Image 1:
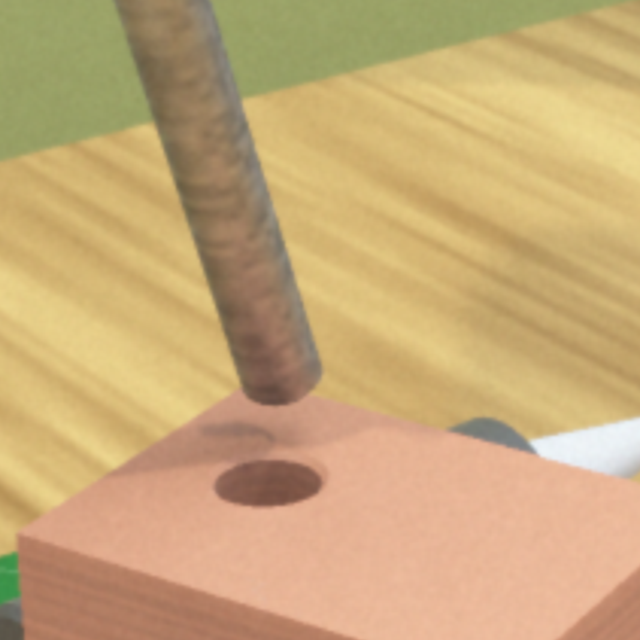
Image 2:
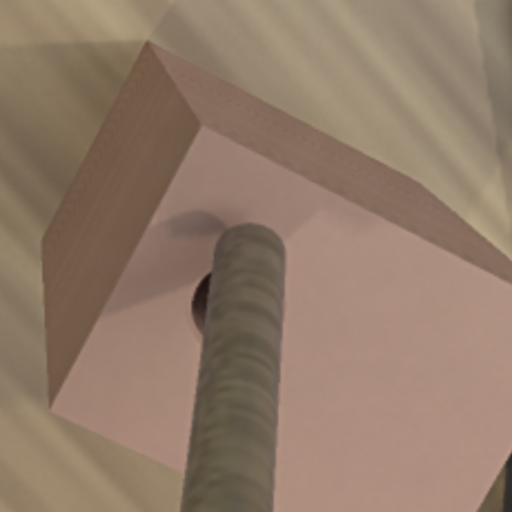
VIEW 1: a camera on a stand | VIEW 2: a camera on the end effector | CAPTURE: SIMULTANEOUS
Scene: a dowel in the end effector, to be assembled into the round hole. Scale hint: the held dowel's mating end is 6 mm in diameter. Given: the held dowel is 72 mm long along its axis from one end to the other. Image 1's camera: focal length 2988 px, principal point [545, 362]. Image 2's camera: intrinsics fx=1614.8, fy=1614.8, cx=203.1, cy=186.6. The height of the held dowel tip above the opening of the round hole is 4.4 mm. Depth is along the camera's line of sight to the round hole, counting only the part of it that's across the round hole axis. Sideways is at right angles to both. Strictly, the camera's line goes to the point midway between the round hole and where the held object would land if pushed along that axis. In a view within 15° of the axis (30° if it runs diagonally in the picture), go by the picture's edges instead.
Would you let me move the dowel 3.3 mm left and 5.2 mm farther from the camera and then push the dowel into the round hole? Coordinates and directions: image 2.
Not yet. Tilt the dowel's rear end 16 degrees right and 10 degrees closer to the camera, pivoting on its tip. Then make that move, and guide it straight in.
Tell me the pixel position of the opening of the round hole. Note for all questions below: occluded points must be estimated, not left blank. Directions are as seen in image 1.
[267, 478]
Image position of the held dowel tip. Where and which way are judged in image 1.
[284, 384]
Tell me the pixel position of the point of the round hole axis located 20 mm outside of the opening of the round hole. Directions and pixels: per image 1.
[257, 214]
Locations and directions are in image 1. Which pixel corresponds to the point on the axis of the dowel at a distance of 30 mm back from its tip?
[175, 41]
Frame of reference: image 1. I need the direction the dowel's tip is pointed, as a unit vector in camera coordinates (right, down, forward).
[0.18, 0.75, 0.64]
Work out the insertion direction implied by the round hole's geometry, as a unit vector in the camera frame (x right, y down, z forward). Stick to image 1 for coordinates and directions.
[0.00, 0.90, 0.43]
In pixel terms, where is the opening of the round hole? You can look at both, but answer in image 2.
[236, 308]
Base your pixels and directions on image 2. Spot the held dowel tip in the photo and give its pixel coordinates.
[250, 250]
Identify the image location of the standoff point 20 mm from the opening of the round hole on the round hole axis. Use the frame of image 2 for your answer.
[271, 383]
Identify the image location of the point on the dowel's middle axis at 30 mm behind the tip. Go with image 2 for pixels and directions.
[230, 474]
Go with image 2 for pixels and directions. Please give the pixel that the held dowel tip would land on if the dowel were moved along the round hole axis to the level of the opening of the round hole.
[243, 238]
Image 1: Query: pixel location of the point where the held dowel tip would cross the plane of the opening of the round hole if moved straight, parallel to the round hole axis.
[286, 438]
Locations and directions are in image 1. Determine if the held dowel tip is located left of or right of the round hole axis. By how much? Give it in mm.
right, 1.4 mm
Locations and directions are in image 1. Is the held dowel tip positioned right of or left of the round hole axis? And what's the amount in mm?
right, 1.4 mm
